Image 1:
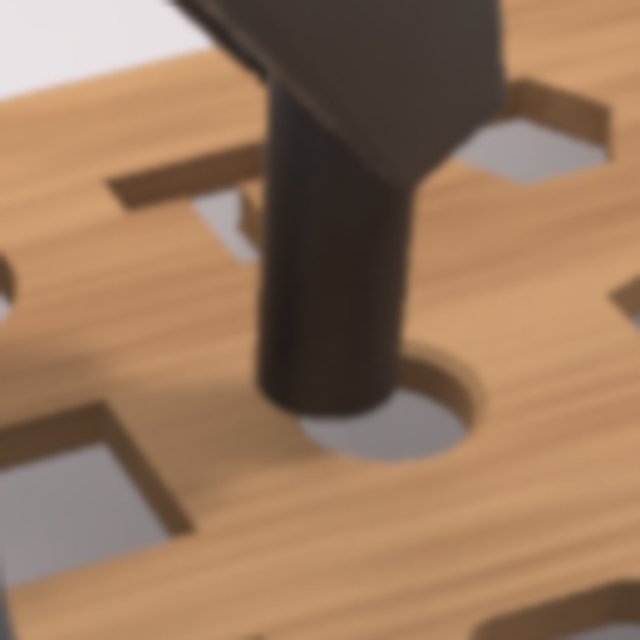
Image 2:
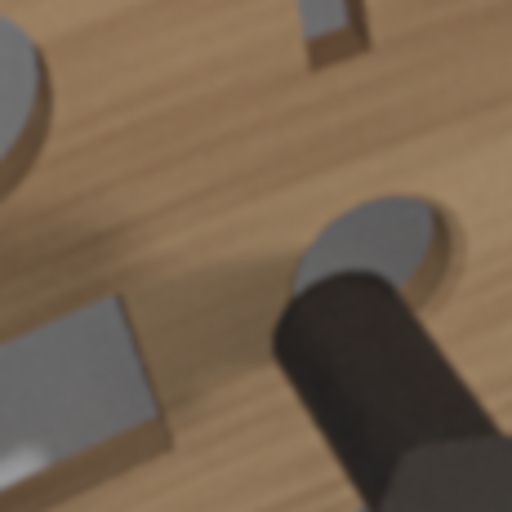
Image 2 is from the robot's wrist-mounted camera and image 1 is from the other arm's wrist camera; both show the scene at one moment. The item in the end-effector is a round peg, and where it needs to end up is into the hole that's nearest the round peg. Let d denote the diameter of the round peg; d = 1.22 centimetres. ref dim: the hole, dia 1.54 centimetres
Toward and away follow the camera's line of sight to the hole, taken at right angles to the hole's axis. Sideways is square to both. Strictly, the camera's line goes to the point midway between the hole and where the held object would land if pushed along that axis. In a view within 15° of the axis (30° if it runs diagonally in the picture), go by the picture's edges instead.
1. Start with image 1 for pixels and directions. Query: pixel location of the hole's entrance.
[385, 397]

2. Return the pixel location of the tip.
[326, 376]

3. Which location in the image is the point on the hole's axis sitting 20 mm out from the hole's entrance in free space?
[404, 201]

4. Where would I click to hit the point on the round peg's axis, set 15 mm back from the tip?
[336, 228]

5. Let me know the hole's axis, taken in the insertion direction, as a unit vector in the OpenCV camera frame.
[0.05, 0.72, 0.69]

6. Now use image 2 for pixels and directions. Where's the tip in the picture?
[337, 328]

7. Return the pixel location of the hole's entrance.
[379, 276]

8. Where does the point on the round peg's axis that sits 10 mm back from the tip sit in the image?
[385, 399]

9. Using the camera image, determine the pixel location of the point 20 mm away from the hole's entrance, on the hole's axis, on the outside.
[484, 415]

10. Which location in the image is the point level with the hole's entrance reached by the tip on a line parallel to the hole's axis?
[318, 301]

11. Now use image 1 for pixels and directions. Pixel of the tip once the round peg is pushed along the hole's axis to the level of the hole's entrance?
[323, 414]

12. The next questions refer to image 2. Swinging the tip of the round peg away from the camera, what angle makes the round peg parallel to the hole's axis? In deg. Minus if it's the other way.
-0.2

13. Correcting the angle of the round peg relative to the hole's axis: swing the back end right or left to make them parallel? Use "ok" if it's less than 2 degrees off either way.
ok
